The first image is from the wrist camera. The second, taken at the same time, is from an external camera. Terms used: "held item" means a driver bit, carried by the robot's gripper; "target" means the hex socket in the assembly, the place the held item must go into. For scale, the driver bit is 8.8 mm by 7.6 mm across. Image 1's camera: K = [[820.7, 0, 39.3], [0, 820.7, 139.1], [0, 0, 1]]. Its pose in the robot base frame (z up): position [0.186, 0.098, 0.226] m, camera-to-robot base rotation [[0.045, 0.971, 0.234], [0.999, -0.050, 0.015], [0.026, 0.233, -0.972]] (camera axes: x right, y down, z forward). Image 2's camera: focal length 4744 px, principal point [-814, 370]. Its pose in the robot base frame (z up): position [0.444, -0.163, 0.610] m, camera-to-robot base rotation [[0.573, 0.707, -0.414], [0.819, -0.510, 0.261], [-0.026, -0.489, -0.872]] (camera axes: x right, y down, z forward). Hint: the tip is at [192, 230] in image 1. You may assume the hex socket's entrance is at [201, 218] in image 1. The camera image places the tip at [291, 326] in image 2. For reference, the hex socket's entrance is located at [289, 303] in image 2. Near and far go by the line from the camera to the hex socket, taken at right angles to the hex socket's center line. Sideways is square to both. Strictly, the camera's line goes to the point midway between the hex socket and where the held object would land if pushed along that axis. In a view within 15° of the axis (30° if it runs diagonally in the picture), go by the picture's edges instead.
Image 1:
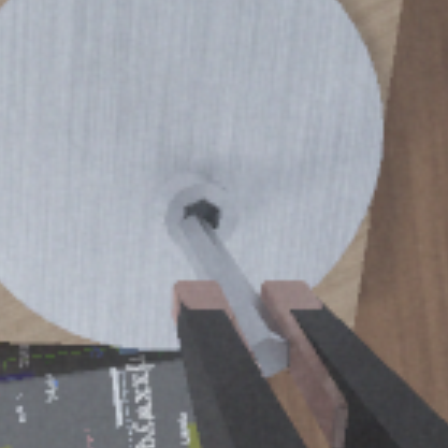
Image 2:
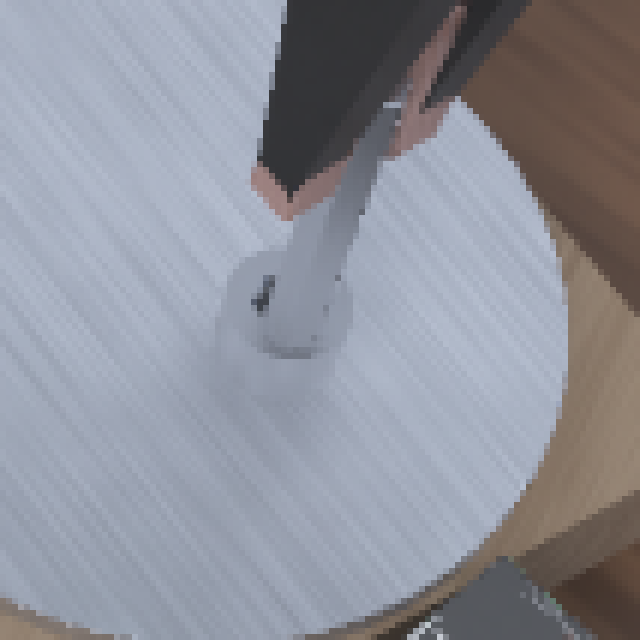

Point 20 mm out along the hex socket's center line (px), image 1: [221, 248]
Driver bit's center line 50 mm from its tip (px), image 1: [248, 323]
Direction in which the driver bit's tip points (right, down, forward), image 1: [-0.03, -0.23, 0.97]
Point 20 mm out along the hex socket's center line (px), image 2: [315, 228]
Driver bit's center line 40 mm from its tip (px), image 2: [345, 173]
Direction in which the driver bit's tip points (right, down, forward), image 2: [0.03, 0.49, 0.87]
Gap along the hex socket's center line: 0.1 mm
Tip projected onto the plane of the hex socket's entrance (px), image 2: [291, 326]
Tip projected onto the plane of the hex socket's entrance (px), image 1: [192, 230]
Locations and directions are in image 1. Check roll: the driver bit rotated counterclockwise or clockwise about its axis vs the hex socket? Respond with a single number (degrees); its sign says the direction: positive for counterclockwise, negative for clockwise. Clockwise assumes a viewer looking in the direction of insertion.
2.5
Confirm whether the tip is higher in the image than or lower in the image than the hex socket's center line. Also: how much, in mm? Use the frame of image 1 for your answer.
Lower, 3.1 mm
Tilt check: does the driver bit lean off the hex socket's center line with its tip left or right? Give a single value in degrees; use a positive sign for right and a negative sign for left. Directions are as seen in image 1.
0.0
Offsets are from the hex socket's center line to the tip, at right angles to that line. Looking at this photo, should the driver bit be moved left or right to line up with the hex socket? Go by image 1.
It should be moved right.
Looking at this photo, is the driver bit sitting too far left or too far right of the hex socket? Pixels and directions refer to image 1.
It's sitting too far left.
